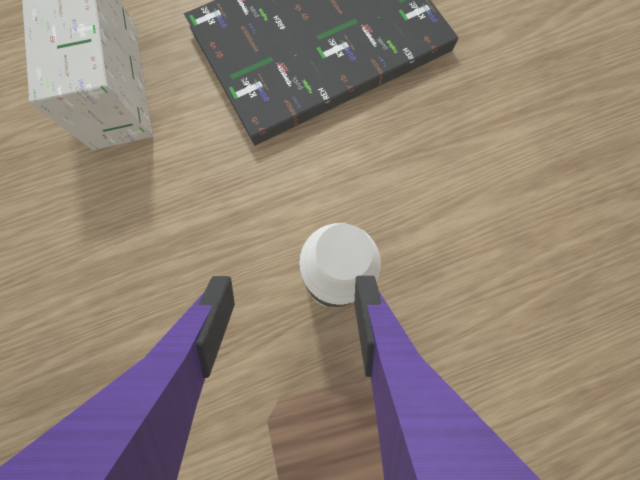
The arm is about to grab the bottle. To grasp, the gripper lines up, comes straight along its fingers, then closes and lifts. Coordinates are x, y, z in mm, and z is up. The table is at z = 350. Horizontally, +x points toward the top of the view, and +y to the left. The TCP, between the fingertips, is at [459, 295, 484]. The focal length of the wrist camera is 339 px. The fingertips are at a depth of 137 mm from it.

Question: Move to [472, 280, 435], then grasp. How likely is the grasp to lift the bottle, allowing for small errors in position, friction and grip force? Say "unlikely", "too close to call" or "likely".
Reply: too close to call
